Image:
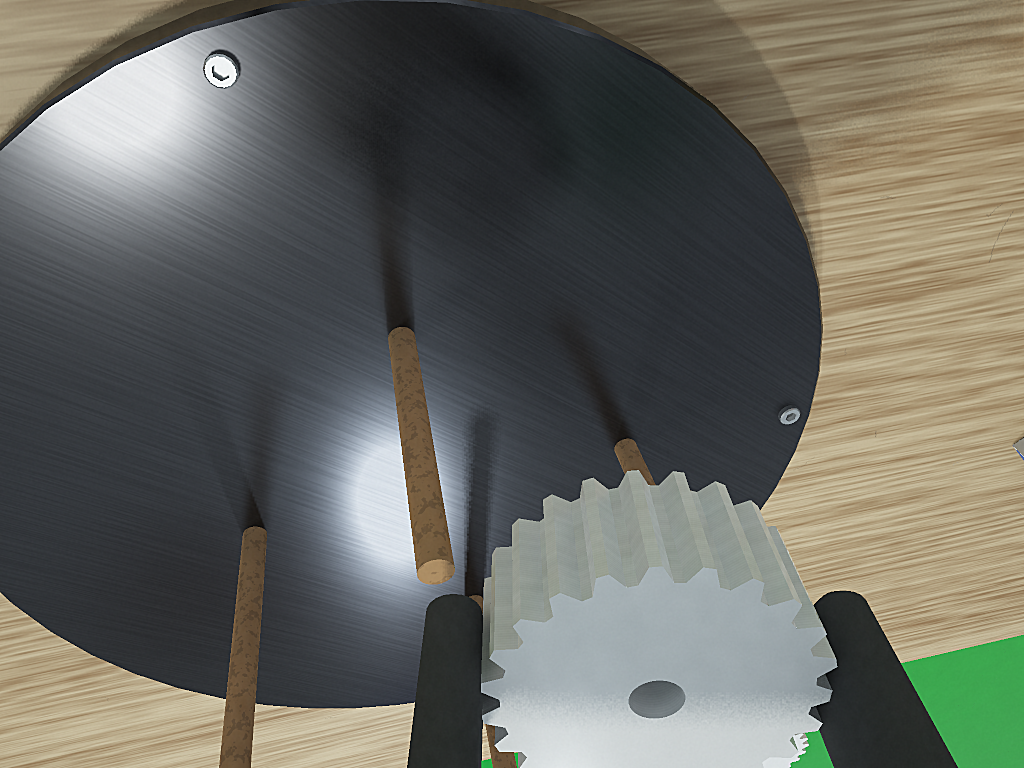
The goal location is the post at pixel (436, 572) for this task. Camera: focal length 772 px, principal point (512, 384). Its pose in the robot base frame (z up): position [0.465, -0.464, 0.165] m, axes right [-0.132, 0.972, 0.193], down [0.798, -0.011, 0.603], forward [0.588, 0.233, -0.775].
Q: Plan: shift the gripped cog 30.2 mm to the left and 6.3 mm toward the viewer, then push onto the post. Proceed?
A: No. Swing the gripped cog's back end 9° to the right and 10° away from the viewer, pivoting on its leading end. Then make that move, and guide it straight on.
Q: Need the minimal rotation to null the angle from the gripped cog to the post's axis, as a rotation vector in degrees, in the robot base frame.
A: [-12, 7, 0]
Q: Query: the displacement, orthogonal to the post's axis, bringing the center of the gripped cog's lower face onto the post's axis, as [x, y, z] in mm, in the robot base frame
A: [3.4, -30.7, 0.0]
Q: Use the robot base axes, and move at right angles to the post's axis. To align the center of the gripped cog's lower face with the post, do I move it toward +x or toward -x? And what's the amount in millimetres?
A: +x, 3.4 mm
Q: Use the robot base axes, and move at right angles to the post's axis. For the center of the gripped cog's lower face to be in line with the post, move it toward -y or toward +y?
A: -y
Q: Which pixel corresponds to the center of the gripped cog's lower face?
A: (635, 594)
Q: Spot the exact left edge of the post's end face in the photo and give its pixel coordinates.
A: (417, 577)
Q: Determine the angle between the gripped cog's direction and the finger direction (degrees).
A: 0°
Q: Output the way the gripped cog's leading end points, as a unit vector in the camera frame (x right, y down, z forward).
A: [0.00, -0.49, 0.87]
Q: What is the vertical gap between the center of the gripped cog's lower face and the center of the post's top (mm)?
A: 9.9 mm
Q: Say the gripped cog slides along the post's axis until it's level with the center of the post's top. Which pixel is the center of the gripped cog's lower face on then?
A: (617, 546)
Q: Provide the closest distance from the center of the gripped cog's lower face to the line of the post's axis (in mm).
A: 30.9 mm
